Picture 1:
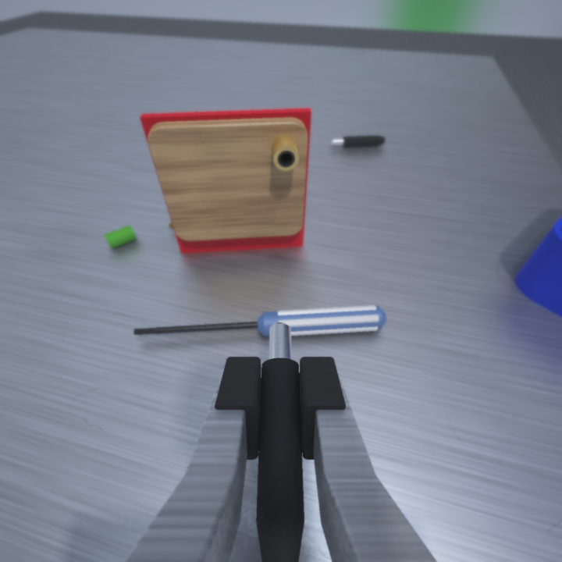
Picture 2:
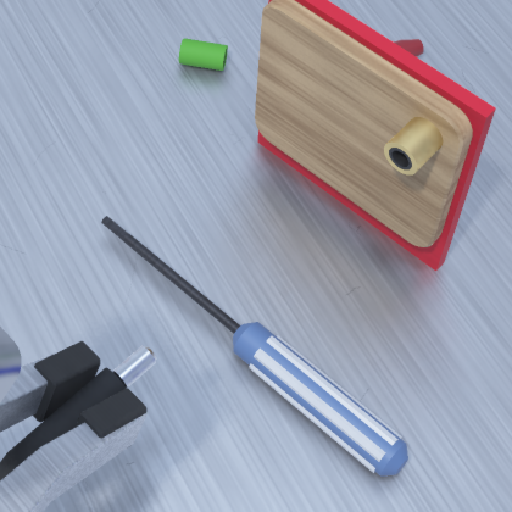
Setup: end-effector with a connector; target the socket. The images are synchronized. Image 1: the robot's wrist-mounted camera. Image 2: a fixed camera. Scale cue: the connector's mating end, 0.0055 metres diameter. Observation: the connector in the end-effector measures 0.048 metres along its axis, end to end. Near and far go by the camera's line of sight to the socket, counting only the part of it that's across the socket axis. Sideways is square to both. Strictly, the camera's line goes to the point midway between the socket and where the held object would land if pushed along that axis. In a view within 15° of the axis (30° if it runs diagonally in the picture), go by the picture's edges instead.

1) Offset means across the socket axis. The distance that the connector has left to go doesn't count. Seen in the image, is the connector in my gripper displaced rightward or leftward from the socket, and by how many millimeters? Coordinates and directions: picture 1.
Leftward, 9.8 mm

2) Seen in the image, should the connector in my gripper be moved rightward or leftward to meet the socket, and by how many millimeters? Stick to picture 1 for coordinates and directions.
Rightward, 9.8 mm

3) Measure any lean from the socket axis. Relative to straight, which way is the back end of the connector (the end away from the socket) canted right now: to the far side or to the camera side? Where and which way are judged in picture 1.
Far side

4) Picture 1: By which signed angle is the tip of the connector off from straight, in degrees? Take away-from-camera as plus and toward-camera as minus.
-4°
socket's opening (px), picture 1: (286, 159)
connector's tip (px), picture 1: (280, 326)
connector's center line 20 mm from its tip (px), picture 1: (280, 403)
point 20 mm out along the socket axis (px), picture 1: (290, 183)
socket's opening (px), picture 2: (400, 158)
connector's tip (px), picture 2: (151, 352)
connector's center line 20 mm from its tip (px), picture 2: (89, 406)
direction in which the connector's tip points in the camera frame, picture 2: [0.73, -0.59, 0.34]
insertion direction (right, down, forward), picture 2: [0.67, -0.59, 0.44]
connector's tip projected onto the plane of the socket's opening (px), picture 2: (371, 139)
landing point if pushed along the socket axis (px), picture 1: (264, 160)
